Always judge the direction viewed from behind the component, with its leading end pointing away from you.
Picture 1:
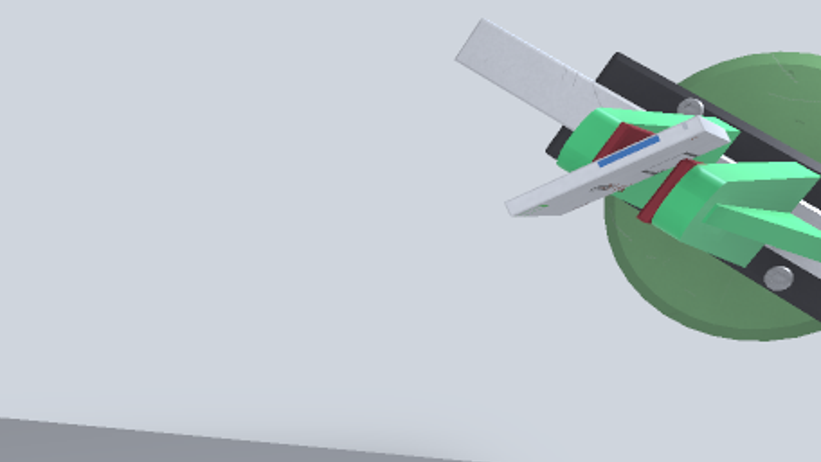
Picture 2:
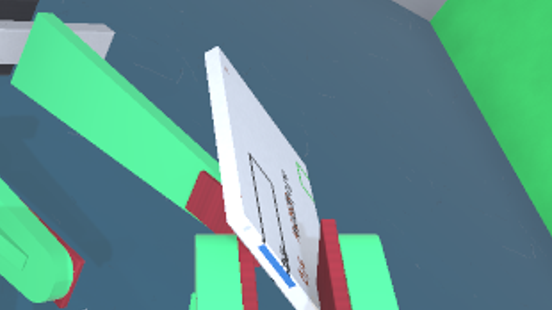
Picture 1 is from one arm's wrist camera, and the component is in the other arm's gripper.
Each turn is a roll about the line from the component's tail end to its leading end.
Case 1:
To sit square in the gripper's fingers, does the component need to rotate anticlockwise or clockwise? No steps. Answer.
clockwise
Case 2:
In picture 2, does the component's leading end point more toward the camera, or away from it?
away
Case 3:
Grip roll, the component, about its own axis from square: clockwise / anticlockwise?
anticlockwise
